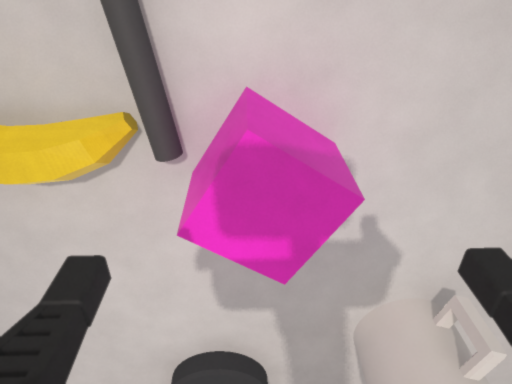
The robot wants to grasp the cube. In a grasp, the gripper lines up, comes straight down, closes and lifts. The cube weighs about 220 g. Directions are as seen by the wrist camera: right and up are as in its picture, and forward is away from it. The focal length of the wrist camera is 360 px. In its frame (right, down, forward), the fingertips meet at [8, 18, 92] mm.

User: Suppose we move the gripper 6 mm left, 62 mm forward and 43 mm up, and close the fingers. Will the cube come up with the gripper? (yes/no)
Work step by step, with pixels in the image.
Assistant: Open fingertips: [154, 135] and [365, 133]
Their height above the table: 54 mm
Way in: clear.
The fingers overlap it by 9 mm from their tips.
They meet a corner or a slope.
That's too steep for friction to hold.
Answer: no
